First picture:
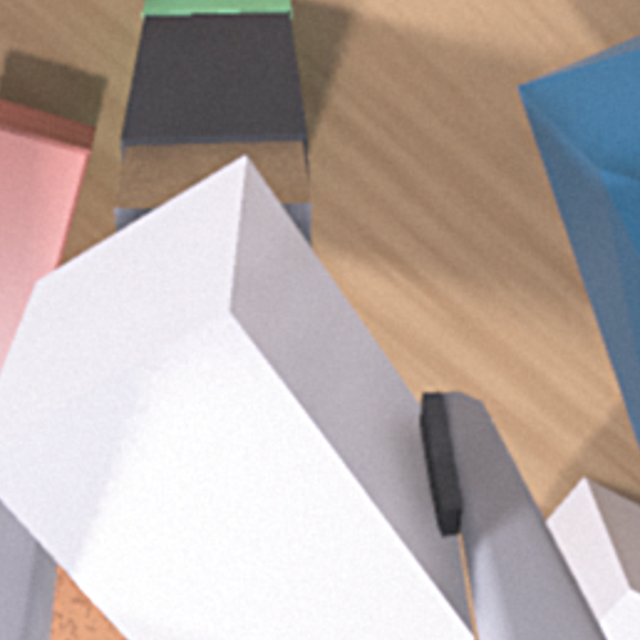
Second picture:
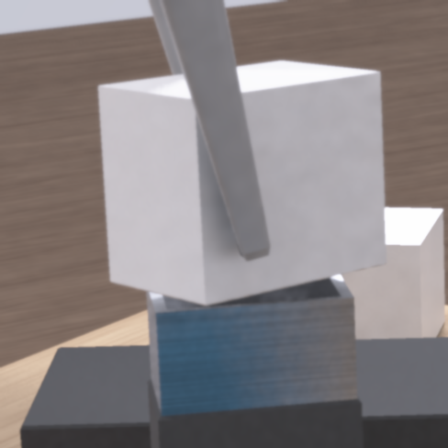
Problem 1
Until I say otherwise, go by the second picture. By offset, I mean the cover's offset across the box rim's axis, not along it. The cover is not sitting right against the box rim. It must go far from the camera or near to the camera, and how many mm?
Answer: Far from the camera, by 2.7 mm.
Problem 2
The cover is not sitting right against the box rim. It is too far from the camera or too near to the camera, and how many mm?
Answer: Too near to the camera, by 2.7 mm.
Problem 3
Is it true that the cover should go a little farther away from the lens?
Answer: Yes
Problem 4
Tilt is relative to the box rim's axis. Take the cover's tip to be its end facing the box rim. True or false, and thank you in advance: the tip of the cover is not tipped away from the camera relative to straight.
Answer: True
